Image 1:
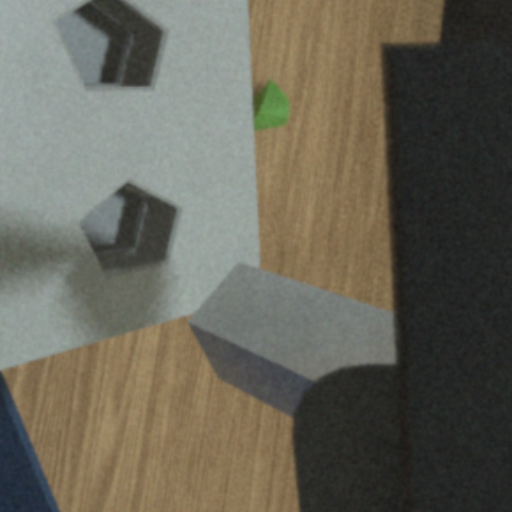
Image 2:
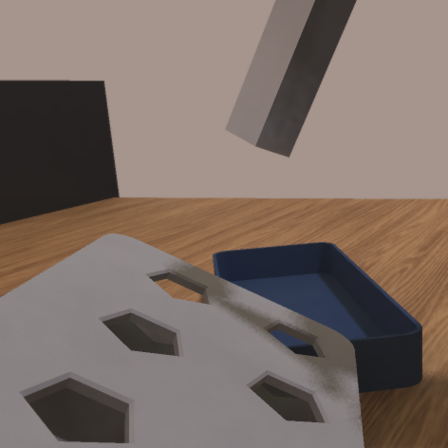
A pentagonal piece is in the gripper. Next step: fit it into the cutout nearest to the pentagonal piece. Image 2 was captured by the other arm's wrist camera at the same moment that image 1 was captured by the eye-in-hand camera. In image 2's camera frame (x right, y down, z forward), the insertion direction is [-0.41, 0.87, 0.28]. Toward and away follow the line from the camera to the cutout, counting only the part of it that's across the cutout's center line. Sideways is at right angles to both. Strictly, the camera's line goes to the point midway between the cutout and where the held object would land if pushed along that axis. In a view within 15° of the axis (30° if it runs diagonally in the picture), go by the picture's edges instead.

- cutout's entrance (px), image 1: (133,230)
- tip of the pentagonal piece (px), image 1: (245,319)
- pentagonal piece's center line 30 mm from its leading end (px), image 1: (335,356)
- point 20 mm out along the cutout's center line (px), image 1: (168,244)
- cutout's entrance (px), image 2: (182,286)
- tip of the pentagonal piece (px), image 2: (258,142)
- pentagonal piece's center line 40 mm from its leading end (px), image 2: (301,36)
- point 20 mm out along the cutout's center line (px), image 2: (201,240)
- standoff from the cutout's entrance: 61.6 mm
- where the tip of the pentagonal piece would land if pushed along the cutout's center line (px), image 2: (196,285)
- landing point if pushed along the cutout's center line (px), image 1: (120,260)
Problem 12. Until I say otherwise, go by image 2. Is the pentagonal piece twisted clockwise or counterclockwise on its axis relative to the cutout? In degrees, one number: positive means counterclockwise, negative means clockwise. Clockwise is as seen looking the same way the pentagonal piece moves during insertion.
3
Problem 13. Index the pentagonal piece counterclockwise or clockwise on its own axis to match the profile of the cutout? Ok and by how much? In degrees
clockwise, 3 deg
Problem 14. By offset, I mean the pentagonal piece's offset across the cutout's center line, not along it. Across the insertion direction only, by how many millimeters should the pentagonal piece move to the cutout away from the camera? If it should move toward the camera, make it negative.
-7.4 mm
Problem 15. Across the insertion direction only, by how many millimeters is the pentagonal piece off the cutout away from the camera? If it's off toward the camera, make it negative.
+7.4 mm
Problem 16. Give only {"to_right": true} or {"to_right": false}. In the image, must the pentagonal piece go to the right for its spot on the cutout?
{"to_right": false}
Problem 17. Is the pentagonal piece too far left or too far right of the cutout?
right
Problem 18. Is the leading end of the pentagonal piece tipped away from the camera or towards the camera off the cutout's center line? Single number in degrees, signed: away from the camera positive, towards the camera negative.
1
